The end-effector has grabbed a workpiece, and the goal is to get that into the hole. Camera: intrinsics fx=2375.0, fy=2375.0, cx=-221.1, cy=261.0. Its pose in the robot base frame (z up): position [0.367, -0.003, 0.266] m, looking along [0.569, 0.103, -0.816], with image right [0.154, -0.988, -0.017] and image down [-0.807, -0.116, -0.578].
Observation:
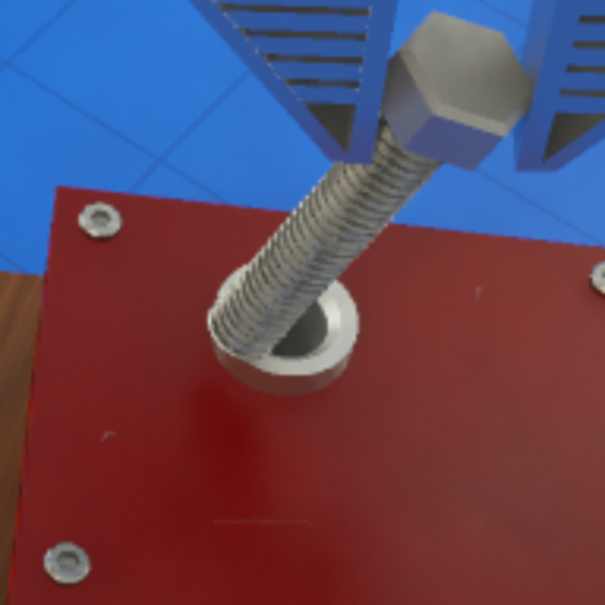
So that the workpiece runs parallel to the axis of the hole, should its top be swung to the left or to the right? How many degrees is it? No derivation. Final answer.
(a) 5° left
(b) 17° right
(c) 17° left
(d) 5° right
c

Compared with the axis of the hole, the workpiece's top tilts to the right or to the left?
right

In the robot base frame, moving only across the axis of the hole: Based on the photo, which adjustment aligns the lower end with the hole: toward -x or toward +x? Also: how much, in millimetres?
4.5 mm +x

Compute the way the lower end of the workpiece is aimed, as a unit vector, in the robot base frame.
[0.01, 0.30, -0.95]

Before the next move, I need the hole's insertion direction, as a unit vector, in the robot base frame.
[0.00, 0.00, -1.00]

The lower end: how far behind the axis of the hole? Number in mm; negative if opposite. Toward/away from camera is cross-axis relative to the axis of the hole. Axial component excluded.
-5.3

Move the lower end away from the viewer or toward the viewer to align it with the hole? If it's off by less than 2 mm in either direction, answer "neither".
away
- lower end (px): (239, 330)
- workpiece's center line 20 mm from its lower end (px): (324, 234)
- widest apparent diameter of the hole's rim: 88 px
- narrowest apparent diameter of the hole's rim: 70 px
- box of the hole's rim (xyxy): [243, 280, 329, 352]
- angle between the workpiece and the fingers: 22°
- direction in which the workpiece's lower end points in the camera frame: [-0.28, 0.51, 0.81]
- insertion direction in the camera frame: [0.02, 0.58, 0.82]
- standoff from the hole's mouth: 2.6 mm
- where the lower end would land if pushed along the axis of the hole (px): (235, 343)
